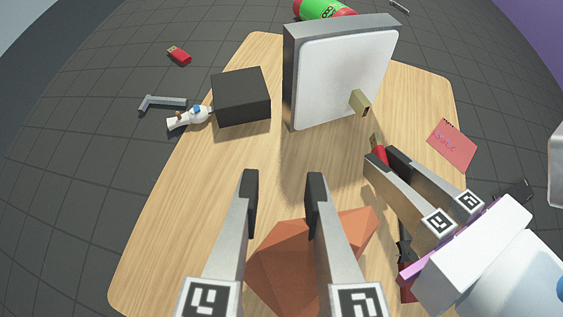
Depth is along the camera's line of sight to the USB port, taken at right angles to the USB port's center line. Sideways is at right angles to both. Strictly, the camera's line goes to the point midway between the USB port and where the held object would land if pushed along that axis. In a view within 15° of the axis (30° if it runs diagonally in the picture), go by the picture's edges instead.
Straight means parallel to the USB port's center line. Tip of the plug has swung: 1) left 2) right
2
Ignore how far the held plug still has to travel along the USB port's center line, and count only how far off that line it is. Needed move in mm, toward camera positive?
8.0 mm
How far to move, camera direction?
8.0 mm toward the camera.
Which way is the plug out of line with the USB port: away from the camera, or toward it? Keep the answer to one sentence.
It is out of line away from the camera.
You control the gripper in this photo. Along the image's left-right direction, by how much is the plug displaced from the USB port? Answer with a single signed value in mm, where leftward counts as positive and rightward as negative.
+5.7 mm
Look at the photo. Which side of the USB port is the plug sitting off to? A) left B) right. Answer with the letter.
A
